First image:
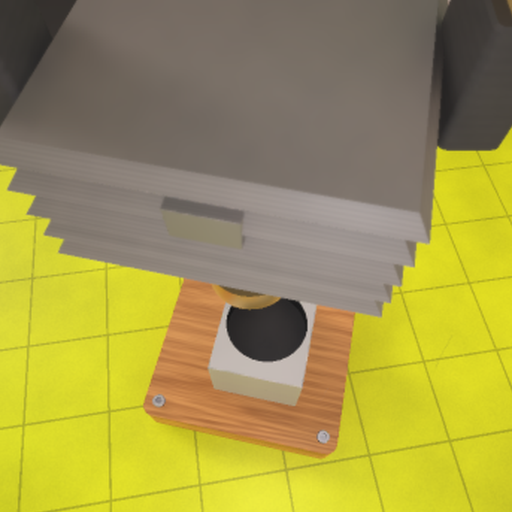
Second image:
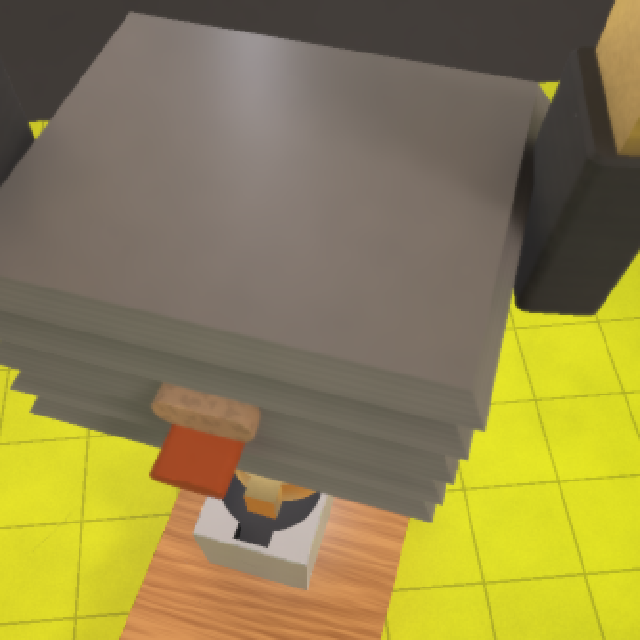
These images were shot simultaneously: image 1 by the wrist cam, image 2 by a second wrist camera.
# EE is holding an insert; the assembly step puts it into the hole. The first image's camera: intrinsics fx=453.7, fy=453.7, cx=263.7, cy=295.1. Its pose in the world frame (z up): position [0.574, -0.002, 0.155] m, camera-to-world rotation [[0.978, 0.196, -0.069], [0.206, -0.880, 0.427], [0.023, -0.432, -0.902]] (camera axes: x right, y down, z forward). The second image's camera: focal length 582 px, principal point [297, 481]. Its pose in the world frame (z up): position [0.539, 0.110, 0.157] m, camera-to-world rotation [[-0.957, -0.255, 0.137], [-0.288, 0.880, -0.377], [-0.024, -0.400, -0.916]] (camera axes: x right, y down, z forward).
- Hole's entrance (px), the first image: [267, 322]
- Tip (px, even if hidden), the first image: [251, 272]
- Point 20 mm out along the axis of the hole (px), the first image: [268, 296]
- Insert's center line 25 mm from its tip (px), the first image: [249, 222]
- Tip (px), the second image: [284, 453]
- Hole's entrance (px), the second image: [271, 483]
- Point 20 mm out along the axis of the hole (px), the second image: [265, 449]
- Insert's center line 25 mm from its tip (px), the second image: [281, 389]
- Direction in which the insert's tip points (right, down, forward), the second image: [0.01, 0.42, 0.91]
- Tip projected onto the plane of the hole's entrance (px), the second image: [289, 499]
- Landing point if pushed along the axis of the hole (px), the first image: [251, 311]

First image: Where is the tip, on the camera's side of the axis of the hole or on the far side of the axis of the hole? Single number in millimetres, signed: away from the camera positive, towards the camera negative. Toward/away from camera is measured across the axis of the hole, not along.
4.0

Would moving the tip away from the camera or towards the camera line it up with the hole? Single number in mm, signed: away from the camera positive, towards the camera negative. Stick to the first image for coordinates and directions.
-4.0

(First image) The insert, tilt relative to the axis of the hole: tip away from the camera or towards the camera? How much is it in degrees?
1 degree away

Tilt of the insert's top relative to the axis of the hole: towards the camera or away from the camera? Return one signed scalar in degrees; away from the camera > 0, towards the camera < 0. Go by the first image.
-1

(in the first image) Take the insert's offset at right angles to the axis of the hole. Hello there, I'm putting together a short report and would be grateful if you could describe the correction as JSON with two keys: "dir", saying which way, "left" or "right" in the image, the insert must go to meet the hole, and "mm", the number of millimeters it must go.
{"dir": "right", "mm": 5.3}

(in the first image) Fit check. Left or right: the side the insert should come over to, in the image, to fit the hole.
Right
